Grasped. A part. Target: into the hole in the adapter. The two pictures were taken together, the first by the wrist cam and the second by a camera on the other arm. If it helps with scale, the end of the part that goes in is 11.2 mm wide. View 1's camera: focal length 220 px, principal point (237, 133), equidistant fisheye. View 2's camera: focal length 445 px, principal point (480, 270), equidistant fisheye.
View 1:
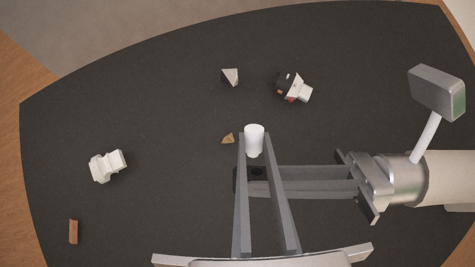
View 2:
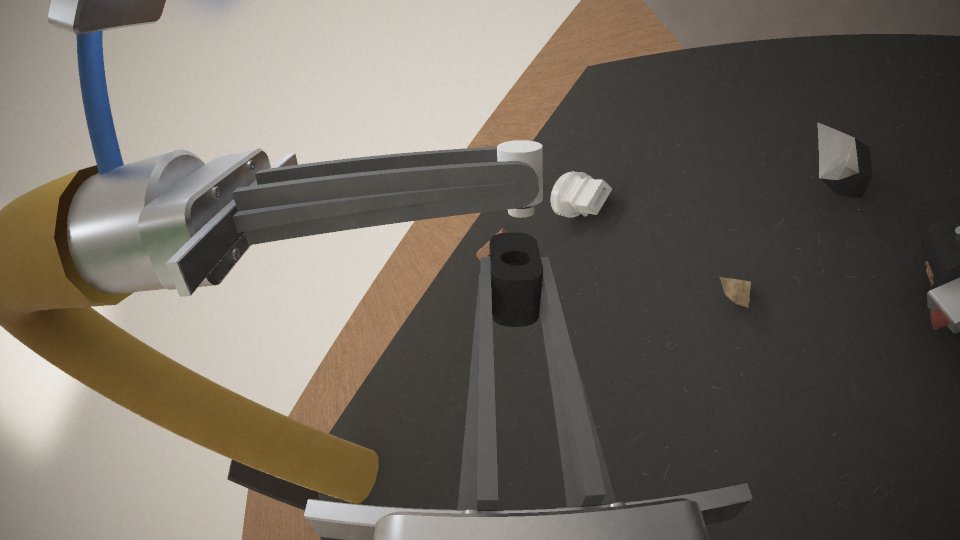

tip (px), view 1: (252, 154)
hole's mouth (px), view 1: (257, 171)
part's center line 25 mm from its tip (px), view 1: (254, 131)
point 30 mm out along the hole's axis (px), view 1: (258, 145)
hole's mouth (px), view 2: (515, 257)
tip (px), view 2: (521, 212)
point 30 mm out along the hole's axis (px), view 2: (518, 191)
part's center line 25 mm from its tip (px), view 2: (519, 153)
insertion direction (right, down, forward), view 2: [0.00, 0.85, 0.52]
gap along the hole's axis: 19 mm
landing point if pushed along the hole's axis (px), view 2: (519, 252)
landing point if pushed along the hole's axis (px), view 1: (252, 170)
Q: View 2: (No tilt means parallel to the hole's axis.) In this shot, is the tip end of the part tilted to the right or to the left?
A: It's tilted to the right.
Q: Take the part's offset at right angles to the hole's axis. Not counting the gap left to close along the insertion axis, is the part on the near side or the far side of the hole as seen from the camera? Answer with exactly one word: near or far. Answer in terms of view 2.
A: far
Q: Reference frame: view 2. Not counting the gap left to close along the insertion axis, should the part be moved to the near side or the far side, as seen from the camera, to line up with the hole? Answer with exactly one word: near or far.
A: near
